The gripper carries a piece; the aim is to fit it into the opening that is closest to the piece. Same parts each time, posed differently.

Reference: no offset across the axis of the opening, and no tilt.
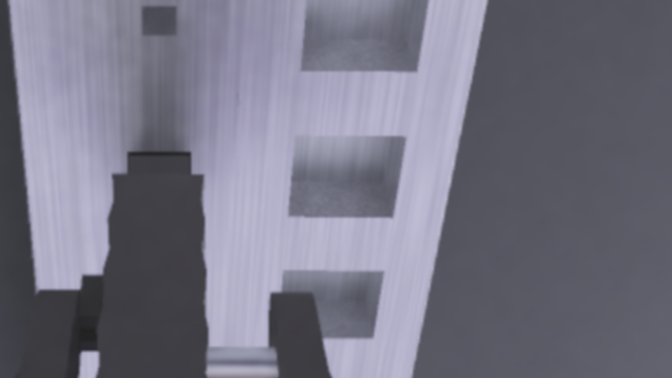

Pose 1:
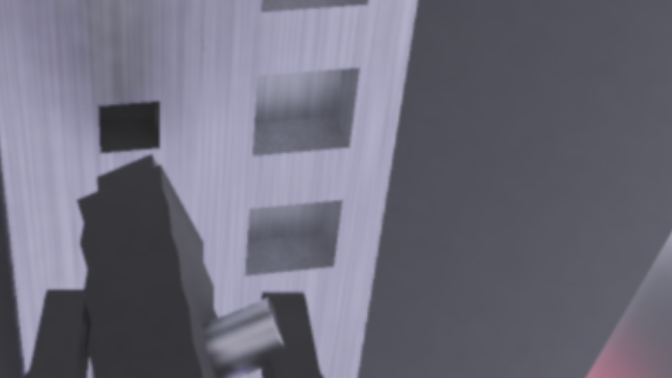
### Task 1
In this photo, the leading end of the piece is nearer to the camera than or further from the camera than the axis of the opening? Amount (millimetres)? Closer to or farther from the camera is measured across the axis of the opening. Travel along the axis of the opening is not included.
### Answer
4.0 mm further
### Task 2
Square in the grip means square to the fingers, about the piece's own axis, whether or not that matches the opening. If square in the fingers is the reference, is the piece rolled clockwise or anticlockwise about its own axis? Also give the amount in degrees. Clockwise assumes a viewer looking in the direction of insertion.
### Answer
22.7° anticlockwise
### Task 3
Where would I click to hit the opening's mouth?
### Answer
(129, 127)
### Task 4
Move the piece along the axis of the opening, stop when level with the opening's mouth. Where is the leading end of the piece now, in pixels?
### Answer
(130, 149)

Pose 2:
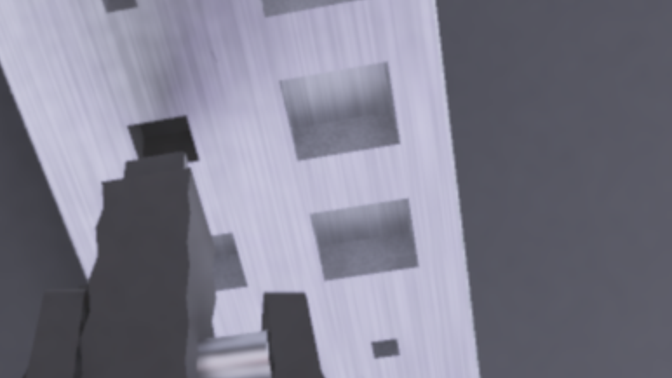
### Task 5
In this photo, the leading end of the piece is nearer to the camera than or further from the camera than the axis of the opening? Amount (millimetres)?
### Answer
0.0 mm
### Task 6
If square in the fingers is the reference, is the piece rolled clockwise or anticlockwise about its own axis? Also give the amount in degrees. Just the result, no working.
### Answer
13.6° anticlockwise
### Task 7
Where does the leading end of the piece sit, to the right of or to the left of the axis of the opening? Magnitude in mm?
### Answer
0.1 mm left
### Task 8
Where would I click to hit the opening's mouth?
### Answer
(163, 143)
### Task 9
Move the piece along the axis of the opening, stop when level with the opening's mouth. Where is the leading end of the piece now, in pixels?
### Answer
(163, 143)

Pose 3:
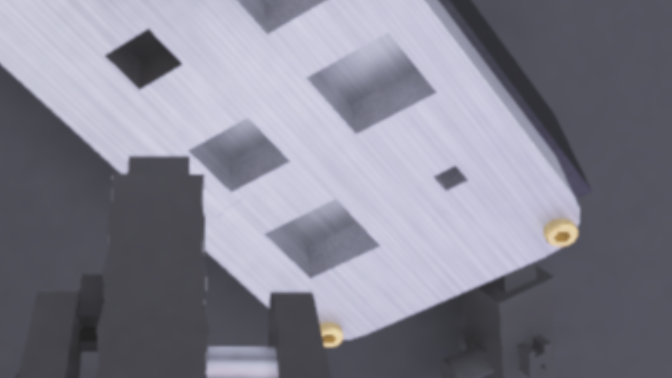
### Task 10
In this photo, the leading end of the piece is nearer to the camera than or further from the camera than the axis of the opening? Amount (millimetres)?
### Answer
2.8 mm further
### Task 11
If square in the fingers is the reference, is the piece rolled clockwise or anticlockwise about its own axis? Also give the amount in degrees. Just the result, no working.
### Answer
0.0°
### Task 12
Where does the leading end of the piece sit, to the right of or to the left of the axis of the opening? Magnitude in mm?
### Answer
3.1 mm right
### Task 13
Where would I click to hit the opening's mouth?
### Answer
(143, 59)
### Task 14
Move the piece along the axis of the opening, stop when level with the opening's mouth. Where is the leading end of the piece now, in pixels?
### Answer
(163, 74)

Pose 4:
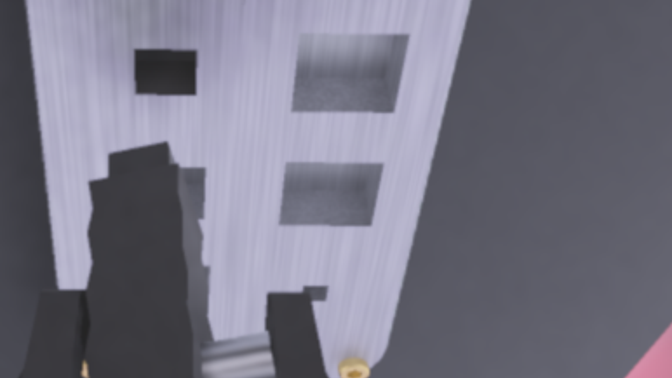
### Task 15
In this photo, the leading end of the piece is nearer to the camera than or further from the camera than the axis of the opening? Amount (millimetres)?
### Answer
7.7 mm further
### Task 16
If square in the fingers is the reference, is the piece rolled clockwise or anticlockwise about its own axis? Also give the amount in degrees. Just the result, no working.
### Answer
13.2° anticlockwise
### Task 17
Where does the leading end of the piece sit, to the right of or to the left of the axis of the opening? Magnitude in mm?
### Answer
2.3 mm left
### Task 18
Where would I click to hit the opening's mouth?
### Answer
(165, 72)
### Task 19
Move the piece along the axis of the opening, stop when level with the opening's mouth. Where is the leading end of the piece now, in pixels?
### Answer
(147, 111)

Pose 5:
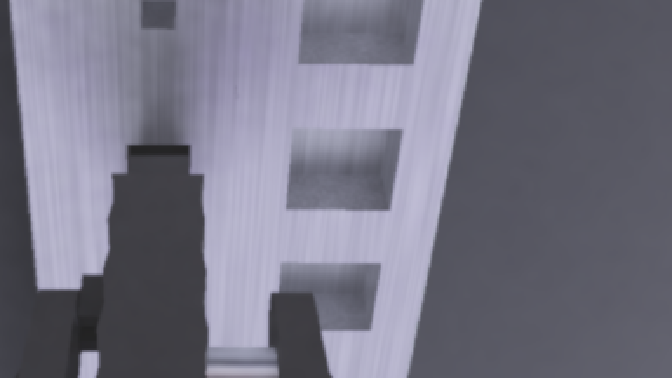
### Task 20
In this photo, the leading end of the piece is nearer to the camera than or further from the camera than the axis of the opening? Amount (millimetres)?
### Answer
0.0 mm
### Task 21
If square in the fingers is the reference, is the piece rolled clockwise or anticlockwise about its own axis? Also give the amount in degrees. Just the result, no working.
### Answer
0.0°
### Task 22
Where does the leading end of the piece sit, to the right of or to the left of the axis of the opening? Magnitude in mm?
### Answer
0.2 mm right
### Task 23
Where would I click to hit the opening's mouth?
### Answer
(158, 168)
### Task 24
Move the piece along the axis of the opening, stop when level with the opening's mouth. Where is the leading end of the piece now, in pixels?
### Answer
(159, 168)

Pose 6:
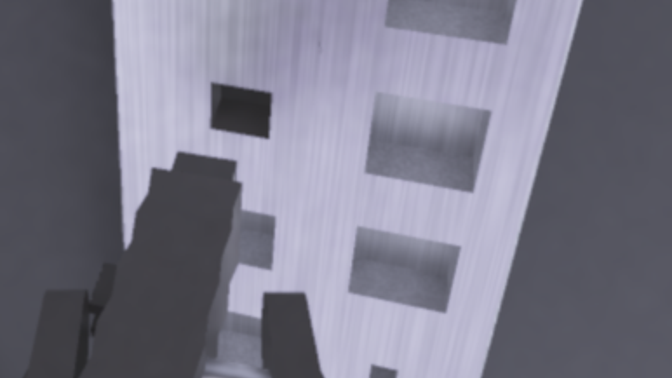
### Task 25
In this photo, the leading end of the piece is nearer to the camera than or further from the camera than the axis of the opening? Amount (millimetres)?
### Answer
4.4 mm further
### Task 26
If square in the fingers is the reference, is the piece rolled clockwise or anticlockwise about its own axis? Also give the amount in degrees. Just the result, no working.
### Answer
0.3° anticlockwise
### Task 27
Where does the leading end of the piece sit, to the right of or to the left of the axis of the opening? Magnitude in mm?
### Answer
1.6 mm left
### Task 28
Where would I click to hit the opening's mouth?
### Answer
(240, 111)
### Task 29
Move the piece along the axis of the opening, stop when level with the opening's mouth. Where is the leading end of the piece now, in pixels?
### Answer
(222, 129)

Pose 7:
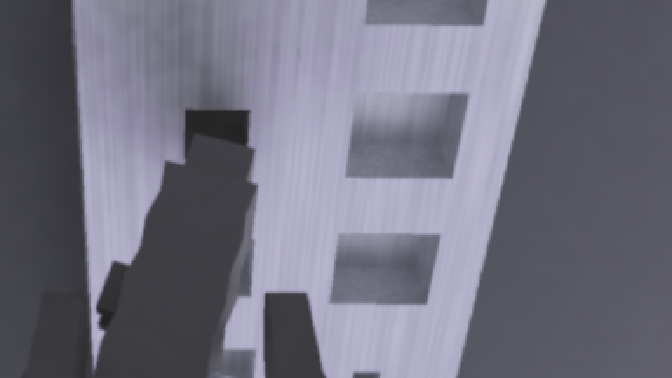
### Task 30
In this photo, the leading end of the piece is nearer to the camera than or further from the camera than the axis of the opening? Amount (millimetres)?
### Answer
1.2 mm further
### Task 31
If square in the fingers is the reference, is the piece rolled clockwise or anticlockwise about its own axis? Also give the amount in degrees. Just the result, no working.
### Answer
0.3° anticlockwise
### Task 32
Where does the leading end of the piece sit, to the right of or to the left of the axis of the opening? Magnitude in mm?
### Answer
0.9 mm right
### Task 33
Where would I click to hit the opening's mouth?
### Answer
(216, 135)
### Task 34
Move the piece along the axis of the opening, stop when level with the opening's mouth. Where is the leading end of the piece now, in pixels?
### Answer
(223, 141)
